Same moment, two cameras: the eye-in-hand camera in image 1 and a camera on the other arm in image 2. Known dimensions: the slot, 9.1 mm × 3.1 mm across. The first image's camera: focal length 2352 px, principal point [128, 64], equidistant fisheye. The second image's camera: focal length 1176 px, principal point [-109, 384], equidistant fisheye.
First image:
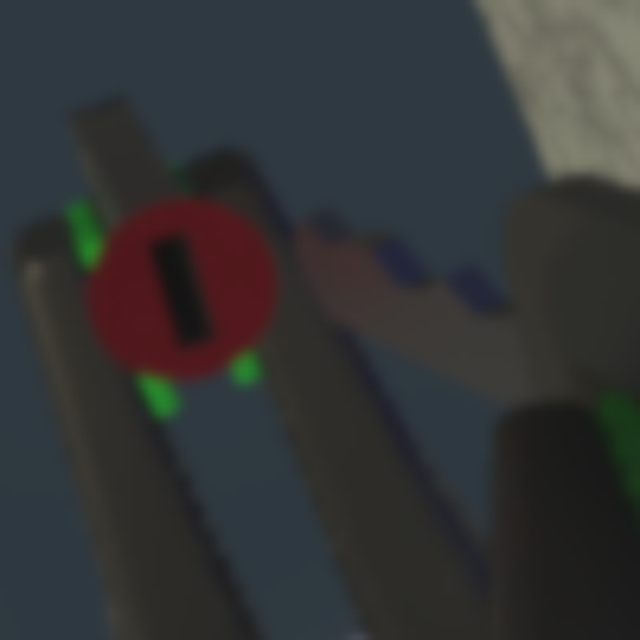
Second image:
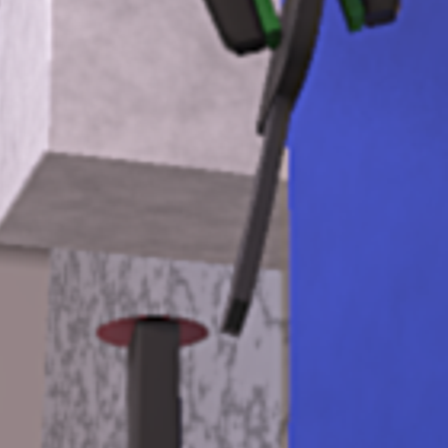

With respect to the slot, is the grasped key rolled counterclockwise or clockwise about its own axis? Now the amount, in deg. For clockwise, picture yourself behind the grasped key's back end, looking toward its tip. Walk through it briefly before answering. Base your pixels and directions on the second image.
Across its tip, its midline runs from [221, 329] to [240, 335]
Matched to the slot, that would run from [221, 329] to [240, 335]
So it's rolled about 0°
Final answer: 0°
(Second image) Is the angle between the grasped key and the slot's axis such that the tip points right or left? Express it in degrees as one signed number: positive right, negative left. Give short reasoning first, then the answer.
Tip at [231, 332]
50 mm back along its center line: [298, 16]
If it were straight, that would be at [211, 1]
The difference has a component of 85.8 px right
At about 6.9 px/mm, that's 85.8 / 6.9 = 12.4 mm
Its back end leans asin(12.4 / 50) = 14° that way, so its tip points left
Final answer: -14
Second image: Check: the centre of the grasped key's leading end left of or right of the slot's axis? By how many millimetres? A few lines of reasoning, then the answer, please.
Tip at [231, 332], slot at [152, 333]
Gap along the axis ≈ 0.5 mm
Pushed straight in, it lands at [231, 336]
Its miss has a component of 78.6 px right
Scale that way ≈ 7.89 px/mm
Offset = 78.6 / 7.89 = 10.0 mm
Final answer: 10.0 mm right
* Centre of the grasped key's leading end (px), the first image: [311, 252]
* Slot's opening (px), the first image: [182, 291]
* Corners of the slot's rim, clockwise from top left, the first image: [146, 242], [186, 230], [217, 338], [179, 351]
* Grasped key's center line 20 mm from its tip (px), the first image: [443, 312]
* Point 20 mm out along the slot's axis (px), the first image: [232, 383]
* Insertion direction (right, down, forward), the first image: [-0.15, -0.22, 0.97]
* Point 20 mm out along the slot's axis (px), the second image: [149, 189]
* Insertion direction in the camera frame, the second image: [-0.06, 0.96, -0.26]
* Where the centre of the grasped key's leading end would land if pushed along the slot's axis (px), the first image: [309, 250]
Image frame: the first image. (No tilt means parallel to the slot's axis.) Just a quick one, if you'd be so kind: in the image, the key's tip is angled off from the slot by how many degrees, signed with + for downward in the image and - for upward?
+4°
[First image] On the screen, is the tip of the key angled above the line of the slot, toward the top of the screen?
No
